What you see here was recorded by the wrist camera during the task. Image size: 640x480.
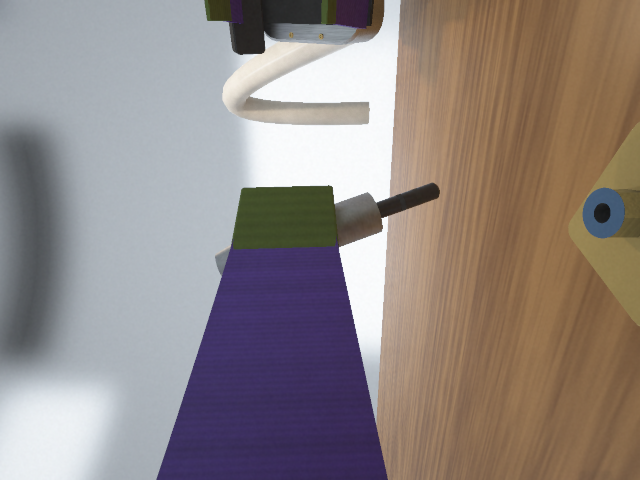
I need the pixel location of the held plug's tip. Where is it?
[436, 189]
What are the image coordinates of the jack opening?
[602, 213]
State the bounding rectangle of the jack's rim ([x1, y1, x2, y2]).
[594, 202, 610, 223]
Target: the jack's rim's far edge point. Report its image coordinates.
[594, 212]
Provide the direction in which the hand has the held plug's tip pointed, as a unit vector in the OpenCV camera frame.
[0.94, -0.34, 0.06]
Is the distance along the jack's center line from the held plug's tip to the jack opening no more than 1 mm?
No
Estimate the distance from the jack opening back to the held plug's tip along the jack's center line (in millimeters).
31.8 mm
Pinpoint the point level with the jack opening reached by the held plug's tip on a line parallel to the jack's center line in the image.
[599, 186]
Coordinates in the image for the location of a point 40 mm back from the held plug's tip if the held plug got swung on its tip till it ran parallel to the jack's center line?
[245, 193]
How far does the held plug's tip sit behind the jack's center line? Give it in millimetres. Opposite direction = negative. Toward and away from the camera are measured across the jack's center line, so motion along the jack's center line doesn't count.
1.1
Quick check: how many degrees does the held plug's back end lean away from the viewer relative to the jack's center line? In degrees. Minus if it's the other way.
-9
